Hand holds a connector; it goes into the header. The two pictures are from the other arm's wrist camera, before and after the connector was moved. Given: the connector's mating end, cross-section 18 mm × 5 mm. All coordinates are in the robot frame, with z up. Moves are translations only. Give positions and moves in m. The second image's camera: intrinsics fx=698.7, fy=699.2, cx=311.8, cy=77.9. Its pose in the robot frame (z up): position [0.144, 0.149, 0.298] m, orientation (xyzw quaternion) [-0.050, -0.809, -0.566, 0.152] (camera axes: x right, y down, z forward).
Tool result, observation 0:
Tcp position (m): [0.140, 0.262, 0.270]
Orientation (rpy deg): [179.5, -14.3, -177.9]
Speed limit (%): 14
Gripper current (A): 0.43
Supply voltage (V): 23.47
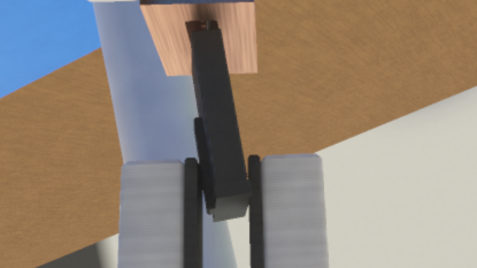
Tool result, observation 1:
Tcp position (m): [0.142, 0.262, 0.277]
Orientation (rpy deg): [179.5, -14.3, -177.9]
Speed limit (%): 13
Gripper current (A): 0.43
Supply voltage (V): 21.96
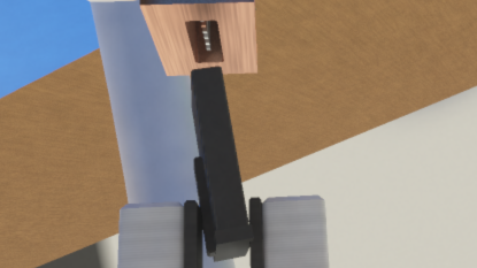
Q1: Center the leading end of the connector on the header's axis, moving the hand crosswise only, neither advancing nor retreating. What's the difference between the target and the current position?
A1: [0.000, 0.000, 0.000]

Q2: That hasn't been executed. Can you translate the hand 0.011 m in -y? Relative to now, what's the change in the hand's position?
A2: [0.000, -0.011, 0.000]

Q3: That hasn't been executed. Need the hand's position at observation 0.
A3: [0.140, 0.262, 0.270]
